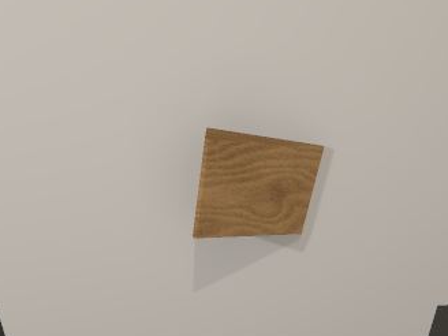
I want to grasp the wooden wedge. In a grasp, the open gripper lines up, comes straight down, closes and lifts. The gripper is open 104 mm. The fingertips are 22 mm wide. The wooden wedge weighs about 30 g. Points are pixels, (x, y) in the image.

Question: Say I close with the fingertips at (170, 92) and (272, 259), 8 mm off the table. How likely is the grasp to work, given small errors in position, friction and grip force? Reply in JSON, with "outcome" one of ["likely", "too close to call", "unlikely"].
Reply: {"outcome": "too close to call"}
